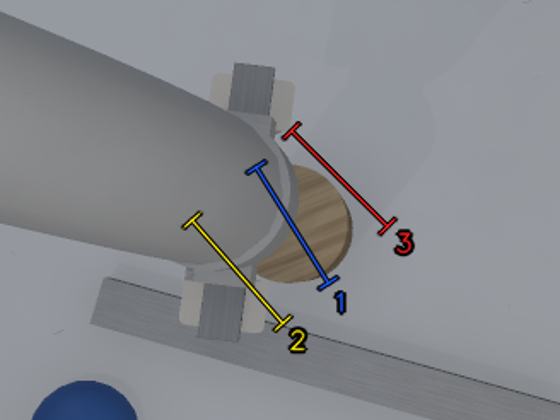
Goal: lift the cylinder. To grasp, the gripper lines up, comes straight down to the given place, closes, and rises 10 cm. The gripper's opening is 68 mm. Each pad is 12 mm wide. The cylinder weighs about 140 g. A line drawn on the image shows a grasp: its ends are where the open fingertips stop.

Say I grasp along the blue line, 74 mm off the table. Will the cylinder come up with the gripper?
Yes.
